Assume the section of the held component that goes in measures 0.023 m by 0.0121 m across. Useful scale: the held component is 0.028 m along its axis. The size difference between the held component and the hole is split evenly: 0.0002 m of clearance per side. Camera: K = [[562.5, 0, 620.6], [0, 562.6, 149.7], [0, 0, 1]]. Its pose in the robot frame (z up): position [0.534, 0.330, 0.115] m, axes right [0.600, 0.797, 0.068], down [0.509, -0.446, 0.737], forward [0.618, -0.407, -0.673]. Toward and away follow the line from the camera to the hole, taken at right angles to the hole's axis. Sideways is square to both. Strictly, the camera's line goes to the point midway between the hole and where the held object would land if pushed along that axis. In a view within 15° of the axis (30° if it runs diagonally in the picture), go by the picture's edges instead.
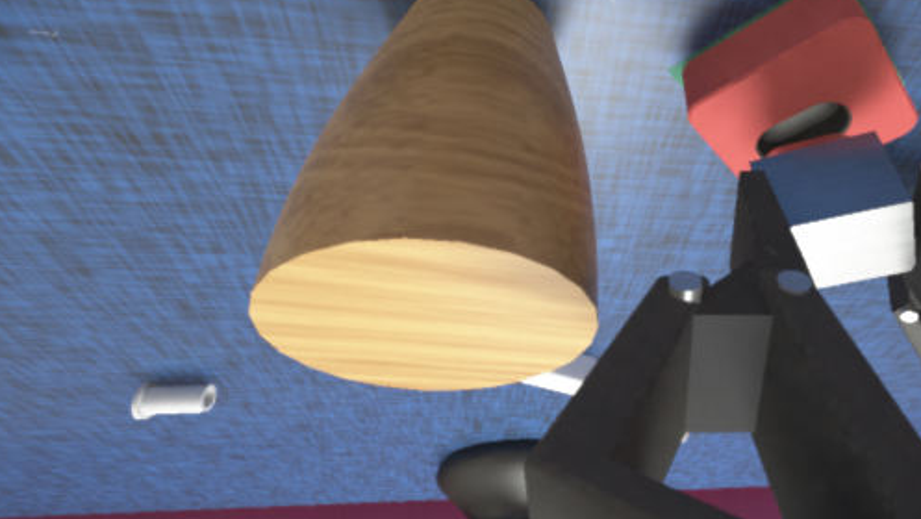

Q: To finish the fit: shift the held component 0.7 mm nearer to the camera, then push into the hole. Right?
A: No. That move goes the wrong way. Tilt the held component's tail end 3 degrees further from the camera, pivoting on its leading end. Twist it 17 degrees anticlockwise, as seen from its tail end. Move the held component 0.7 mm further from the camera. Then guide it straight in.

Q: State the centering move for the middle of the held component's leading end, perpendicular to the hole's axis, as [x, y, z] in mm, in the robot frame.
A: [0.7, 0.3, 0.1]

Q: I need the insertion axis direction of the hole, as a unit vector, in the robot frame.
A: [0.10, 0.00, -0.99]

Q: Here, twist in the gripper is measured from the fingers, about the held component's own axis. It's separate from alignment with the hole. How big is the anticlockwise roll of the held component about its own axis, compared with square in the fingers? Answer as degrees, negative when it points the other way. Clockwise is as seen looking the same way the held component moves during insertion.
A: +20

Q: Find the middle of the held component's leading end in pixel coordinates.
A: [809, 157]

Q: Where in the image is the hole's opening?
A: [802, 134]

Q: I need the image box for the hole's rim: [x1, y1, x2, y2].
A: [758, 104, 849, 161]

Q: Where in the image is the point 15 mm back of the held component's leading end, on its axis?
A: [825, 203]

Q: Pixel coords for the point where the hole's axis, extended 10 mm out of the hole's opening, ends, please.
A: [813, 162]

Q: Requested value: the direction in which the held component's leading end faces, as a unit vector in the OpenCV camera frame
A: [0.02, -0.65, 0.76]

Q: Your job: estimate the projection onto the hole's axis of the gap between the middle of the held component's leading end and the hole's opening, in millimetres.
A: 9.0 mm

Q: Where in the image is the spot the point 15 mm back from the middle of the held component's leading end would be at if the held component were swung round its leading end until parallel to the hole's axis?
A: [826, 205]

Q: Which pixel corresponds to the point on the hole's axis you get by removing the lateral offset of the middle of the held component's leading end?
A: [811, 159]

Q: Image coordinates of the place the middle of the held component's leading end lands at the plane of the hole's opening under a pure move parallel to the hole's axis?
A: [800, 133]

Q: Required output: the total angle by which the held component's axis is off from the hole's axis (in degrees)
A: 3 degrees
